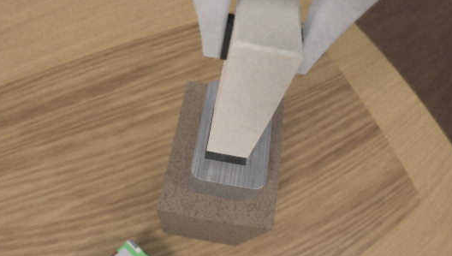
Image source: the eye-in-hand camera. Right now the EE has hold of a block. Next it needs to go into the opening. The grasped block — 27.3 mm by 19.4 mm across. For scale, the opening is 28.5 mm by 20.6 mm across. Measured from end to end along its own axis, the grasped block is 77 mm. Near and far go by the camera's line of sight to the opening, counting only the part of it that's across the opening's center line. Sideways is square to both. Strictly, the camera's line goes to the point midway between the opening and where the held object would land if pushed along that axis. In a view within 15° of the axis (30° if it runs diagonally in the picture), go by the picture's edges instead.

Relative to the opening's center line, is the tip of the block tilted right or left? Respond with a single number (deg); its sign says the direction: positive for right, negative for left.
0
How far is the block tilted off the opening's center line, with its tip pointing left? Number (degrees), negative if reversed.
0
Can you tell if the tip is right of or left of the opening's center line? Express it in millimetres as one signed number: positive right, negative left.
-0.5
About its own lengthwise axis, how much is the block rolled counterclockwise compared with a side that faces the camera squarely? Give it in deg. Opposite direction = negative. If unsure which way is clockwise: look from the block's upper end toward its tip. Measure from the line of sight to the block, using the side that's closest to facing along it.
11
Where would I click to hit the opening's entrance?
[229, 135]
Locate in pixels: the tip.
[230, 129]
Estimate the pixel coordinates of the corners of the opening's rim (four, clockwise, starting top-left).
[213, 107], [251, 114], [245, 165], [204, 158]
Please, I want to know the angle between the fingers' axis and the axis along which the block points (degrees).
3°
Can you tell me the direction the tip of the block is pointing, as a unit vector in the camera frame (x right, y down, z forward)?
[0.01, 0.55, 0.84]
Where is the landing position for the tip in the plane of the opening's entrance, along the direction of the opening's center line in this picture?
[228, 135]
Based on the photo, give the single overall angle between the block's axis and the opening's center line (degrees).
0°
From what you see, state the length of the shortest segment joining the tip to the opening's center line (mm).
0.5 mm
